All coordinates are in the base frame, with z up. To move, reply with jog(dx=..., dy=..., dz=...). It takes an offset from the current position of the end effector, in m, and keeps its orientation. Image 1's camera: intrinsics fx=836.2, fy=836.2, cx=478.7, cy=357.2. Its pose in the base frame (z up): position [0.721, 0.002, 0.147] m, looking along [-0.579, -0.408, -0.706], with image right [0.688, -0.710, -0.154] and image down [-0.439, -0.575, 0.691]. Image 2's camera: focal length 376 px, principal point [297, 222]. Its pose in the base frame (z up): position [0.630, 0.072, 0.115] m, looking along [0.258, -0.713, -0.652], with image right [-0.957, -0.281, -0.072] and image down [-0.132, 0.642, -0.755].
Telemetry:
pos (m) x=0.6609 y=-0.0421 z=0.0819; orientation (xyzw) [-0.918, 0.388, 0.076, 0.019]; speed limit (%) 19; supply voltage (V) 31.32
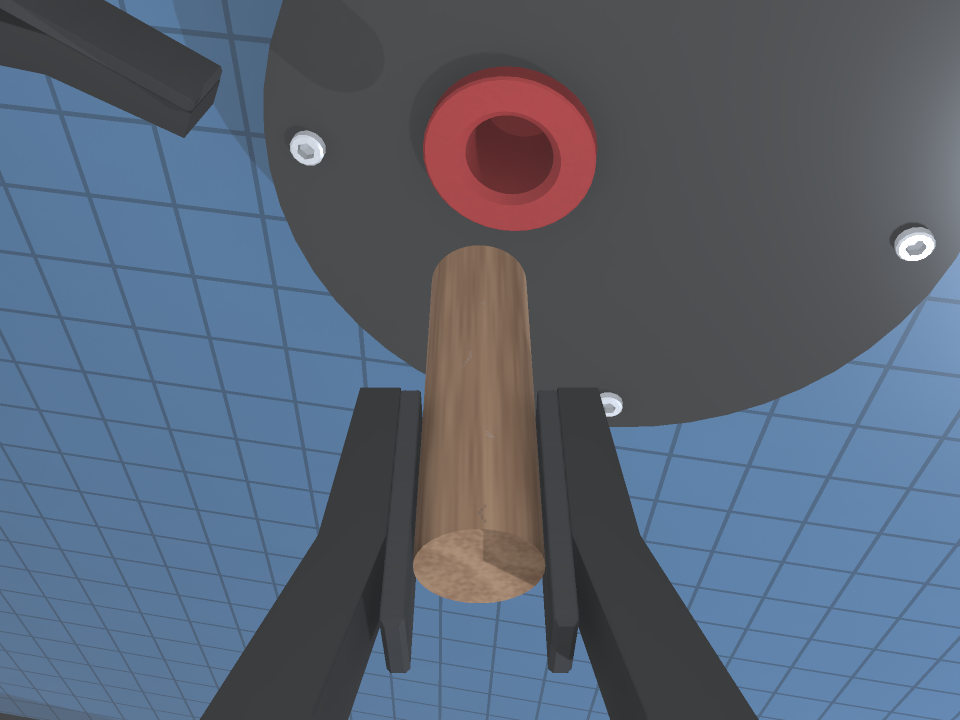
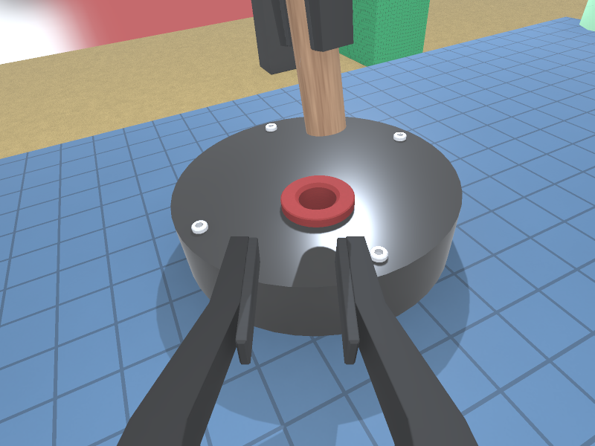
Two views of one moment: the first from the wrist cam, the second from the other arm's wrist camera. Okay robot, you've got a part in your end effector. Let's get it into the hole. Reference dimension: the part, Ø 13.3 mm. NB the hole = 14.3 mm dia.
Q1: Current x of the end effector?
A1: 0.6609 m

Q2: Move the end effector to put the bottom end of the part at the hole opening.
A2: jog(dx=0.0034, dy=0.0025, dz=-0.0264)

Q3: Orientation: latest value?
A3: [-0.918, 0.388, 0.076, 0.019]
